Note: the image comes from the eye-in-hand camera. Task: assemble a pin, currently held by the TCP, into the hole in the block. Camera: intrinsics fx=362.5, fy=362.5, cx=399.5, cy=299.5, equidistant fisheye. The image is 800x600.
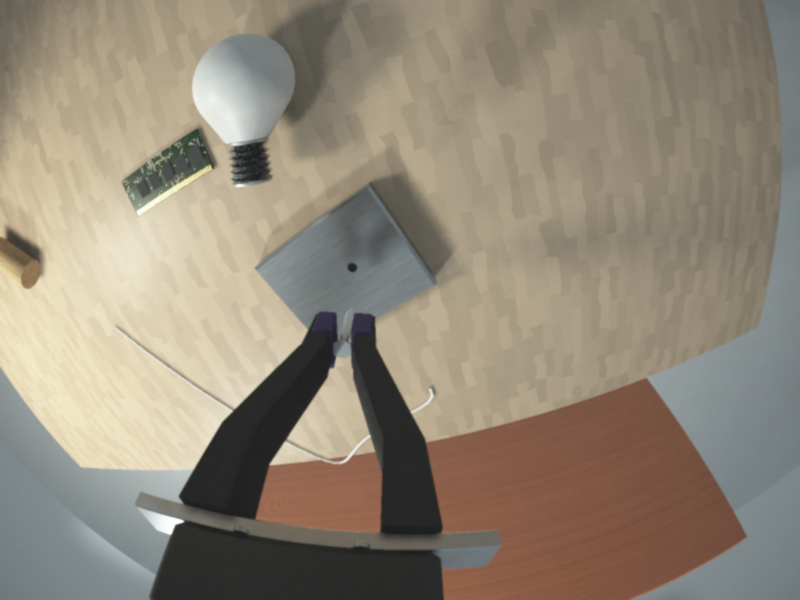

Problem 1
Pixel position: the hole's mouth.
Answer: (352, 267)

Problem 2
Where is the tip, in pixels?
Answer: (351, 308)

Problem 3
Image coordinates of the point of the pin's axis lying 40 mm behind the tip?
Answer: (342, 347)

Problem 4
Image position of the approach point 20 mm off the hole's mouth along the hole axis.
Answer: (348, 281)

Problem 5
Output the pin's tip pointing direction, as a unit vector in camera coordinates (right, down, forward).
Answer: [-0.01, -0.47, 0.88]

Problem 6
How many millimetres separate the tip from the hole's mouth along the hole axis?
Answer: 34 mm

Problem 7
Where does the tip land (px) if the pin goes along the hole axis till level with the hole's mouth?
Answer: (357, 282)

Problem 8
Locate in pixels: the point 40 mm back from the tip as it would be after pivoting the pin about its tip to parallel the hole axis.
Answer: (342, 348)

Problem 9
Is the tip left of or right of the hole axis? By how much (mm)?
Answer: right, 6 mm

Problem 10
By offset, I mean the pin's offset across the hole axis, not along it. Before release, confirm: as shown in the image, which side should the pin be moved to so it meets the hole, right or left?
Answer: Left

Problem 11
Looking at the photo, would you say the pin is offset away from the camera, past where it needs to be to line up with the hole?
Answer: Yes

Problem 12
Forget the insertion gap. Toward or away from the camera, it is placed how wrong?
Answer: Too far away from the camera

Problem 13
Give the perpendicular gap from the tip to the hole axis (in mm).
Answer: 11 mm
